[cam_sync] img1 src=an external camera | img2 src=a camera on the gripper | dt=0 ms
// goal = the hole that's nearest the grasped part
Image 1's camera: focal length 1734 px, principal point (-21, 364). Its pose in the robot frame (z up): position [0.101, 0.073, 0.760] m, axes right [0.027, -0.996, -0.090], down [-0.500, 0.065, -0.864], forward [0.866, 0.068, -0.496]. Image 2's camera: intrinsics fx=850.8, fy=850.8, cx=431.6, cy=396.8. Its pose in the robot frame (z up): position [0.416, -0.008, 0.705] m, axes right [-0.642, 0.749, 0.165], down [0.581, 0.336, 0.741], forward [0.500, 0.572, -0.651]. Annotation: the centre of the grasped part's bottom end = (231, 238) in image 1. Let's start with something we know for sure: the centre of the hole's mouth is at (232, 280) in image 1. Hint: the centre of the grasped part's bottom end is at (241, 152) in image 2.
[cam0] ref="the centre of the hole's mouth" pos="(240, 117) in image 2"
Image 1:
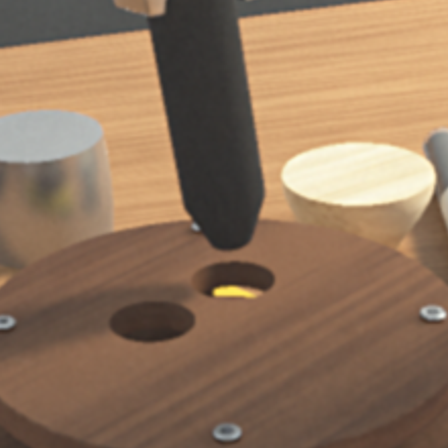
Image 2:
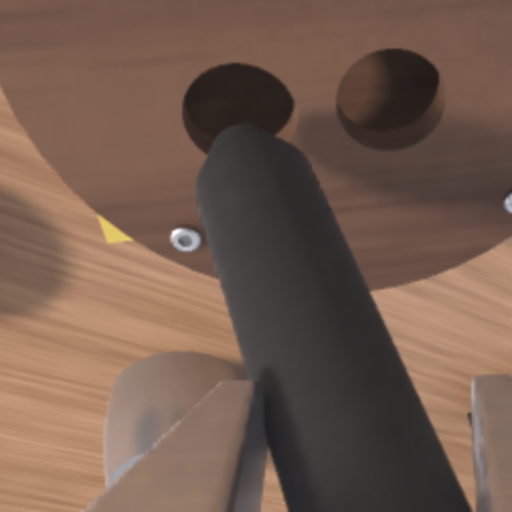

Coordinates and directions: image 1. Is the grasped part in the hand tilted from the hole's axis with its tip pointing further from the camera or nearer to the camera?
Further
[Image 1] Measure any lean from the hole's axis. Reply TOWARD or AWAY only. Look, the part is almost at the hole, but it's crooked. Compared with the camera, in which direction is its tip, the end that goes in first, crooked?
AWAY
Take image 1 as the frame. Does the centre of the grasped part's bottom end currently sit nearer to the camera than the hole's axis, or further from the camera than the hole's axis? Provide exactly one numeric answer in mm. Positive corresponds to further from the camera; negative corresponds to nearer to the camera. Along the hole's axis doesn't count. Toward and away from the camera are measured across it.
0.2
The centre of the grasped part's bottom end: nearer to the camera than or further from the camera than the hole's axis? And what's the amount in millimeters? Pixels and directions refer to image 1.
Further, 0.2 mm
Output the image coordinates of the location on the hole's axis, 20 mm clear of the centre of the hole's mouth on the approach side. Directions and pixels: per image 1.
(231, 207)
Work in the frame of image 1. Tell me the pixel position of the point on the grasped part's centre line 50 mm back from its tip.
(199, 59)
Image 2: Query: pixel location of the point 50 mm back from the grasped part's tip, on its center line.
(313, 340)
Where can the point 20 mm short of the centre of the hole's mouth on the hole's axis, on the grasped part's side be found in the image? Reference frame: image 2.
(242, 179)
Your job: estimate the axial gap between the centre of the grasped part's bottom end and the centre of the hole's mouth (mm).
11.3 mm
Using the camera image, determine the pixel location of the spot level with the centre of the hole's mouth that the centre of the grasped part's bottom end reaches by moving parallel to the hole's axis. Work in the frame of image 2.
(240, 118)
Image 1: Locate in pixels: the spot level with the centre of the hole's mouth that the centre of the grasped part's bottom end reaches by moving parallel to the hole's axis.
(232, 279)
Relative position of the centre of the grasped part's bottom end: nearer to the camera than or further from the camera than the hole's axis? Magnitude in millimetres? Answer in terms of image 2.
Further, 0.2 mm
